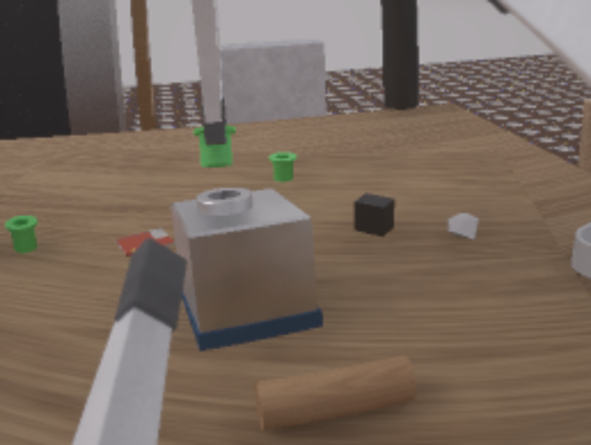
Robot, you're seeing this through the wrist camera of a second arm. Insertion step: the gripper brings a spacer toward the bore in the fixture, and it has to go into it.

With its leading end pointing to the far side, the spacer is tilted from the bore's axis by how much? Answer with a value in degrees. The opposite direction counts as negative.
-19.3
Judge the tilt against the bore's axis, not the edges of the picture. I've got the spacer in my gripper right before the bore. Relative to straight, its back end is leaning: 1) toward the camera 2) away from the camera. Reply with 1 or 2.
2
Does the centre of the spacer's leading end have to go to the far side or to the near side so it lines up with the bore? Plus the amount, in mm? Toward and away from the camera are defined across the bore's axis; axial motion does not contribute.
Can't tell exactly from this view: probably between 7.0 mm to the near side and 13.0 mm to the far side. A closer look or another angle would help.
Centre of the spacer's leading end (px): (217, 165)
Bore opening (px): (223, 194)
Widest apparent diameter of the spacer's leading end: 32 px
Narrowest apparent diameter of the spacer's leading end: 4 px
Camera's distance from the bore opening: 29.8 cm
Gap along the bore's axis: 14.5 mm
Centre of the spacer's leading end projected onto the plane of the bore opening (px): (219, 193)
